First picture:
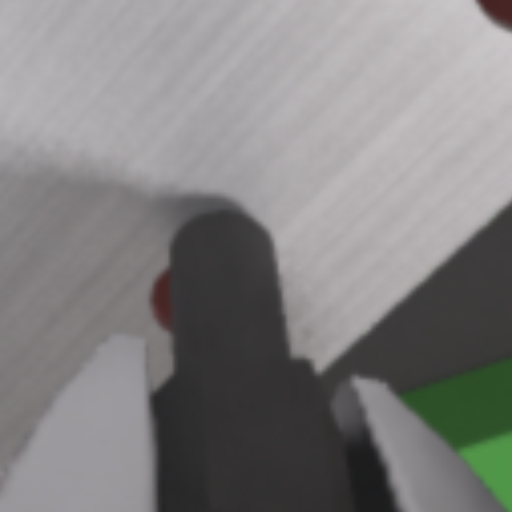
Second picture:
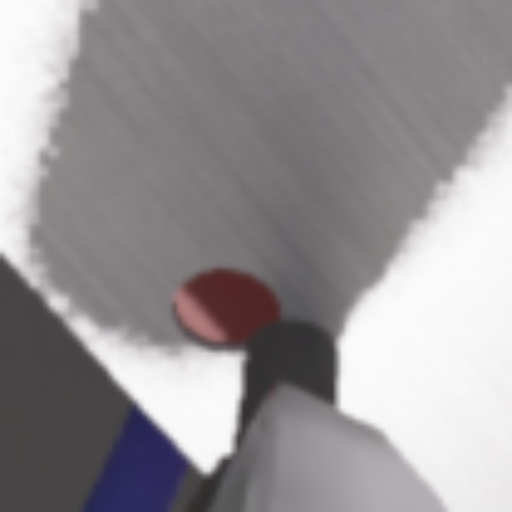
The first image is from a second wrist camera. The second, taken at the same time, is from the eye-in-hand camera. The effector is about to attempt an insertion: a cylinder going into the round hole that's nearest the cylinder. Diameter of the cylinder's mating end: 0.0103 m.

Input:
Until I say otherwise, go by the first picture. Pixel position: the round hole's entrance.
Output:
[206, 300]

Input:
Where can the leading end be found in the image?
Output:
[222, 255]

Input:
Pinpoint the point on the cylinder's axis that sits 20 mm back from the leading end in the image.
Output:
[234, 390]

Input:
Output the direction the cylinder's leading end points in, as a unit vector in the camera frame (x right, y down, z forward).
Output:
[0.00, -0.69, 0.72]

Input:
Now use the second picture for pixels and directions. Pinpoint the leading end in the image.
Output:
[292, 357]

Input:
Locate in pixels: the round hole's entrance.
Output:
[227, 312]

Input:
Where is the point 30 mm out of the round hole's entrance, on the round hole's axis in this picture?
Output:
[197, 500]

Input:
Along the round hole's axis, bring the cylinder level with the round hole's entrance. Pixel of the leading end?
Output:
[294, 340]

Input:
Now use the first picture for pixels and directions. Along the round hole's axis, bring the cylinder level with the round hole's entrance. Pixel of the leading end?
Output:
[220, 236]

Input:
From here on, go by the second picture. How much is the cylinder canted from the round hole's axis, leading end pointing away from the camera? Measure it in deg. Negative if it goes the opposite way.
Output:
0

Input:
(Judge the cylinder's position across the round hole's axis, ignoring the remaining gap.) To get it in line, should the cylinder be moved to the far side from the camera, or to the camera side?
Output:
To the camera side, 2.6 mm.

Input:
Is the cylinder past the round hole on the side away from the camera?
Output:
Yes

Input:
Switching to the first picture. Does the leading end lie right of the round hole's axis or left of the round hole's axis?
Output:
Right

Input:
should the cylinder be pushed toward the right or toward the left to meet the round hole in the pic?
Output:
toward the left

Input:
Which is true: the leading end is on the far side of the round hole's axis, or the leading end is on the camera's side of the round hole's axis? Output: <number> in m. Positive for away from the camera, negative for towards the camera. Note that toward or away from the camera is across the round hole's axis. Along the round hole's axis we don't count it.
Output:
-0.0077

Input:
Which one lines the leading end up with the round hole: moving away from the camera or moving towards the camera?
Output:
Away
